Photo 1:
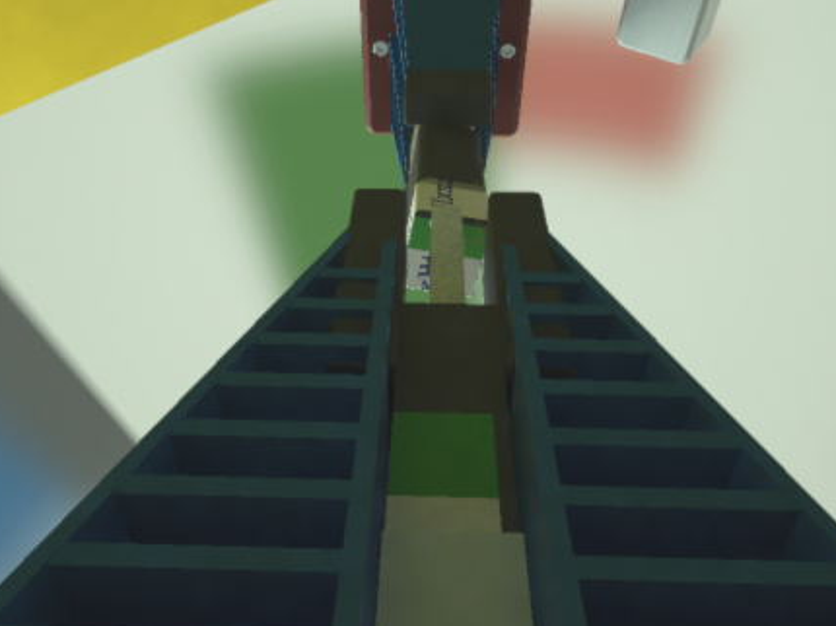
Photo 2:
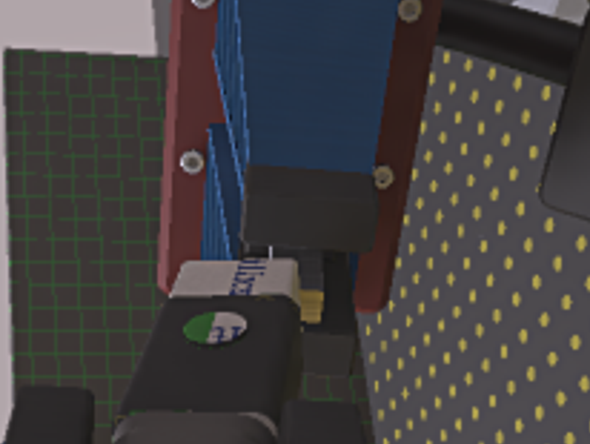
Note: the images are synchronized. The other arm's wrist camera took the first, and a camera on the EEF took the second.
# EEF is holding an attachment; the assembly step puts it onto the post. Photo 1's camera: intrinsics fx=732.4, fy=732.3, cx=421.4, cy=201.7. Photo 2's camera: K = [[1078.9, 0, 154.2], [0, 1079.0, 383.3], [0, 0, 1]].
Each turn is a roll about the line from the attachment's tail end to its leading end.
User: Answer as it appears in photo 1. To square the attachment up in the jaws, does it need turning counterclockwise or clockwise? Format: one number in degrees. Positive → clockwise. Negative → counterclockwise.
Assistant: -9.5

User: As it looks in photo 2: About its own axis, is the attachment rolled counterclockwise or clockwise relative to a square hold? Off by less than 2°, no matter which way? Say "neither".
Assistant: counterclockwise

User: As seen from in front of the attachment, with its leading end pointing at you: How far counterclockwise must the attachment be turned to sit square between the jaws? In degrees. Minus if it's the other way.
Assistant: 9.5

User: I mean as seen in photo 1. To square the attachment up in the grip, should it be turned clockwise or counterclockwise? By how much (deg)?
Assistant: 9.5° counterclockwise
